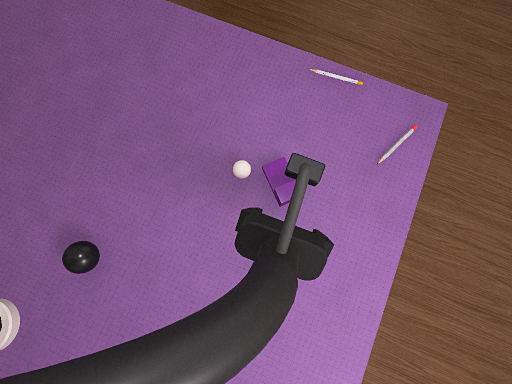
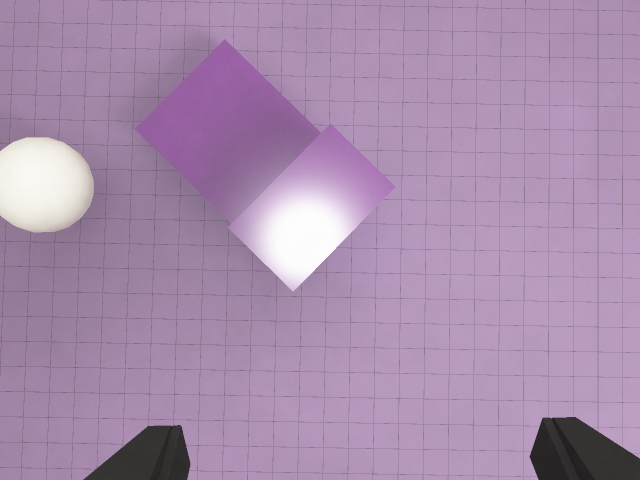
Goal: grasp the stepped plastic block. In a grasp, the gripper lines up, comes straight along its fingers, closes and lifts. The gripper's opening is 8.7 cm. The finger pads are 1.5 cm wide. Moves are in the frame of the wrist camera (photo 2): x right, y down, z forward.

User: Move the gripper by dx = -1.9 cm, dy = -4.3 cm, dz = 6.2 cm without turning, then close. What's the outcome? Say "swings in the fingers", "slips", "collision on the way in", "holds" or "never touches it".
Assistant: slips

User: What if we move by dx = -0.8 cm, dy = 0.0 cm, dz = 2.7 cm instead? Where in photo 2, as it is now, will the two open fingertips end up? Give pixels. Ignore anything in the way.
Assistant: (182, 409) and (471, 403)

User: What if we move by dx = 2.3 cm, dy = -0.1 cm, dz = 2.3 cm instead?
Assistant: (284, 411) and (580, 405)

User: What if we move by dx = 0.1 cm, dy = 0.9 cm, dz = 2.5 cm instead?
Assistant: (212, 441) and (504, 435)

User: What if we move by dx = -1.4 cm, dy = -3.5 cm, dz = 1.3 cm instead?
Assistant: (149, 298) and (466, 292)

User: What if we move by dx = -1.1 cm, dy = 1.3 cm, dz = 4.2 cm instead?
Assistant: (186, 434) and (450, 428)
